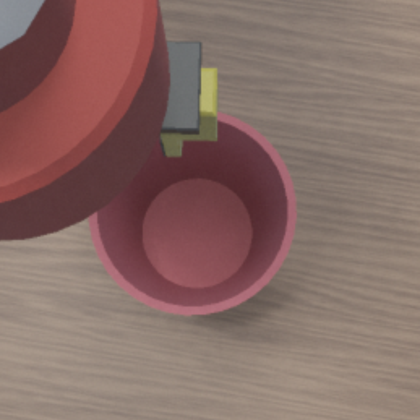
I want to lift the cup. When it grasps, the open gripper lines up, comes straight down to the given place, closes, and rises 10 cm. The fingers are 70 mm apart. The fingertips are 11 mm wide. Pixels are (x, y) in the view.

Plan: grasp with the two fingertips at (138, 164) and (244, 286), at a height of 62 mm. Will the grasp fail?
Yes
